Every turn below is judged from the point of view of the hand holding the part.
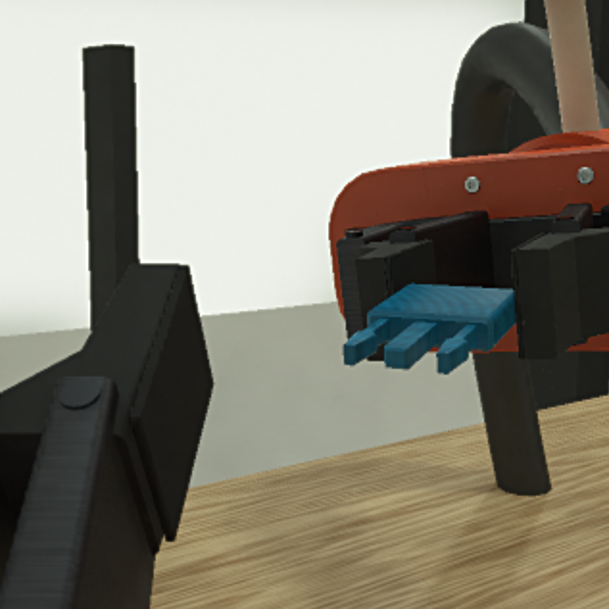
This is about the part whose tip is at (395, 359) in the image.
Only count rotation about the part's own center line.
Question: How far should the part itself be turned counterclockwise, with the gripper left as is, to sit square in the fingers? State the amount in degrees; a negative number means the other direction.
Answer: -5.3
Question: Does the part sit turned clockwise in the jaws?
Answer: No
